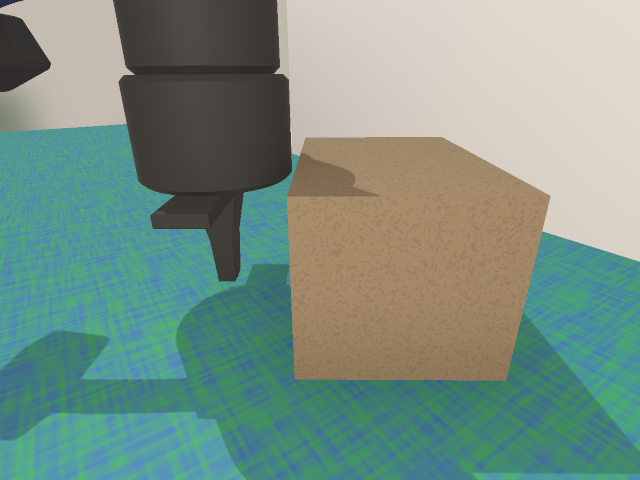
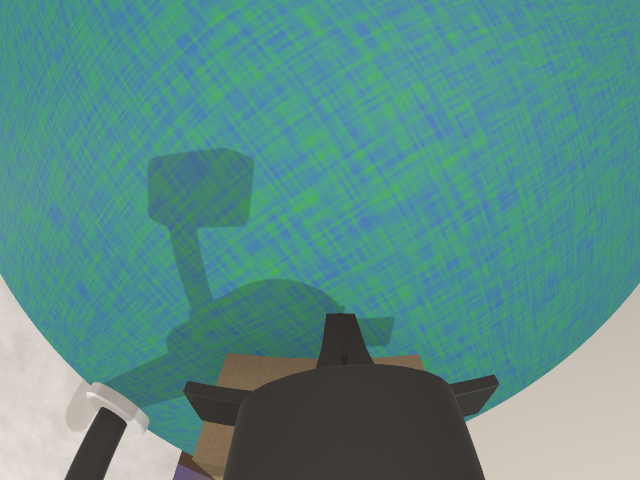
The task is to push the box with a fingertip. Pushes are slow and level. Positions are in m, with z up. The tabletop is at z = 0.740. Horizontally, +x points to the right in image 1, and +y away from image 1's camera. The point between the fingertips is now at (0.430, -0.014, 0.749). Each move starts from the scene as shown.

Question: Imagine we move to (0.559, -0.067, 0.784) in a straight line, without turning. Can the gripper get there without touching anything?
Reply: No.

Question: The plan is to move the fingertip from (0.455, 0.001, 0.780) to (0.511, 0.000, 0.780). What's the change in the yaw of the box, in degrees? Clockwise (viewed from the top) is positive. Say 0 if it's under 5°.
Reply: 17

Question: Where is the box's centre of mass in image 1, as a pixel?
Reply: (383, 232)

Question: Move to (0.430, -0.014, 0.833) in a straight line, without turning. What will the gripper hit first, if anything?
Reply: Nothing

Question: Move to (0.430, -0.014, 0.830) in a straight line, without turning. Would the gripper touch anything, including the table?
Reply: No

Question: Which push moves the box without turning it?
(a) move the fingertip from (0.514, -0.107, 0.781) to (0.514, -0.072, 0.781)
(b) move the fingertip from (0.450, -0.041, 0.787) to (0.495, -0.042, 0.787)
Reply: (a)

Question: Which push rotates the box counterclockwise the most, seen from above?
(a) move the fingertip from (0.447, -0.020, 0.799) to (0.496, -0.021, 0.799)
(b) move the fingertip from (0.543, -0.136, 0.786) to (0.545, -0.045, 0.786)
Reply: (b)
